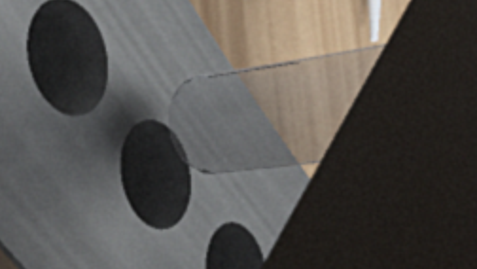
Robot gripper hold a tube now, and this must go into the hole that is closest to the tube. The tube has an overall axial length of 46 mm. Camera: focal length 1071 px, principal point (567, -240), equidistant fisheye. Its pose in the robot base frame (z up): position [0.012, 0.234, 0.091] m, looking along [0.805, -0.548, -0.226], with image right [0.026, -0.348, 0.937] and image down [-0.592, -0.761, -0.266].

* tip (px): (197, 125)
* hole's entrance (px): (157, 174)
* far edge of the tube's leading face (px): (223, 123)
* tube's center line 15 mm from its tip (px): (332, 107)
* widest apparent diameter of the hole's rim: 111 px
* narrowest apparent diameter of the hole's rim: 69 px
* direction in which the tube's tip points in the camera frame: [-0.93, 0.26, 0.26]
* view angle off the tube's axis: 51.3°

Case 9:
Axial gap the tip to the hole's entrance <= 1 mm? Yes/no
no
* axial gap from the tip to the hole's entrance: 4.0 mm
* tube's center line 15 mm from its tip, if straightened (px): (335, 105)

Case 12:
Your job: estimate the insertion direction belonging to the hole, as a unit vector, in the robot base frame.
[0.00, 0.00, -1.00]

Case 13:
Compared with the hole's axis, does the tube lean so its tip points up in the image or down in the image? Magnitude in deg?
up, 0.6°

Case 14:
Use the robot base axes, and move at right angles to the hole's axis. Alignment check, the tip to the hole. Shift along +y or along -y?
-y

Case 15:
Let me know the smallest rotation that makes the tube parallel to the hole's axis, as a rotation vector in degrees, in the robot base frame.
[1, 2, 0]

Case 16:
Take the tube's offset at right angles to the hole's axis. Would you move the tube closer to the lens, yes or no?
Yes

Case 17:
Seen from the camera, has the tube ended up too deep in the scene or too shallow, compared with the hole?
Too deep
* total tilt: 2.0°
